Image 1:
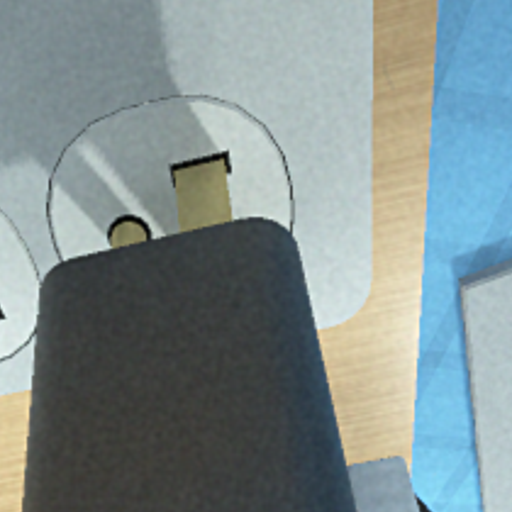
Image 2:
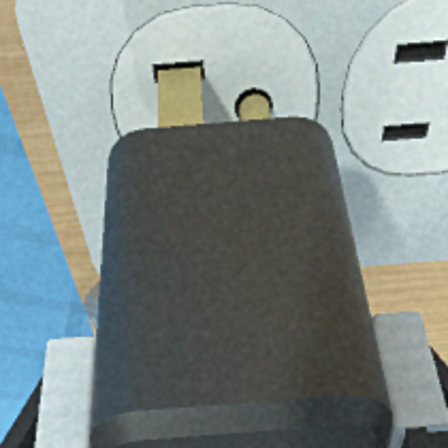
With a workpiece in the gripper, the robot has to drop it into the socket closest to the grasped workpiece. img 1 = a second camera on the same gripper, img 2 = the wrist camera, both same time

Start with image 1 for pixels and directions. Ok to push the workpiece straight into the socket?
Yes. It's lined up and straight, so guide it straight in.
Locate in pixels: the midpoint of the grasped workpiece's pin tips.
[171, 227]
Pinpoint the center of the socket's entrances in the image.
[172, 226]
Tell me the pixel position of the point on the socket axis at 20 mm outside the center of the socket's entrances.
[179, 323]
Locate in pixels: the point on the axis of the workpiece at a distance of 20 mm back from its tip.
[178, 323]
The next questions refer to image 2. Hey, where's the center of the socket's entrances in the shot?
[216, 110]
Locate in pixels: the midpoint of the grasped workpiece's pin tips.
[216, 110]
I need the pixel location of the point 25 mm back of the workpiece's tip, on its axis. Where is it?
[225, 218]
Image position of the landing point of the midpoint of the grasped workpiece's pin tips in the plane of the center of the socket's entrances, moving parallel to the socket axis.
[216, 110]
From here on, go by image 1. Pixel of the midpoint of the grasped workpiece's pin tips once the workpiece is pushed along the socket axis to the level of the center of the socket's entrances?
[171, 226]
